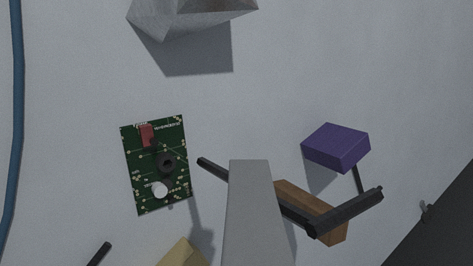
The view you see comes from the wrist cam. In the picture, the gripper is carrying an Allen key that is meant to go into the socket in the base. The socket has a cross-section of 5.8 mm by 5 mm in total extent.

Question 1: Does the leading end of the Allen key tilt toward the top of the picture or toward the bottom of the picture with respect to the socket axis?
Down
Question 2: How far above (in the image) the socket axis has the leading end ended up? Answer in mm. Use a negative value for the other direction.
6
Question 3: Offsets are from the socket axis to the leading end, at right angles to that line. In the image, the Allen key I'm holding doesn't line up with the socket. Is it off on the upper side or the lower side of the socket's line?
upper
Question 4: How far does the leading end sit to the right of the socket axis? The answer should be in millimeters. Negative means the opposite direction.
11
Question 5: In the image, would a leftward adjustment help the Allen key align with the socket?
Yes
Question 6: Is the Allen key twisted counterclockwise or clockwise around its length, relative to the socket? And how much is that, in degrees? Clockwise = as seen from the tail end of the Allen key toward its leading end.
Hard to tell from this view: probably between 9.0° clockwise and 19.0° counterclockwise. I'd look again from closer, or from another side.
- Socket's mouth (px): (167, 164)
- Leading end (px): (200, 161)
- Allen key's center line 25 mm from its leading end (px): (224, 174)
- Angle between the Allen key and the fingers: 34.7°
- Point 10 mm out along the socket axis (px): (173, 170)
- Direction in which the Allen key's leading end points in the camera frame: [-0.52, -0.15, 0.84]
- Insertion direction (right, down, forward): [-0.53, -0.24, 0.82]
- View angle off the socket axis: 27.5°
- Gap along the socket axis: 20 mm
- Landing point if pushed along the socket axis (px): (185, 149)
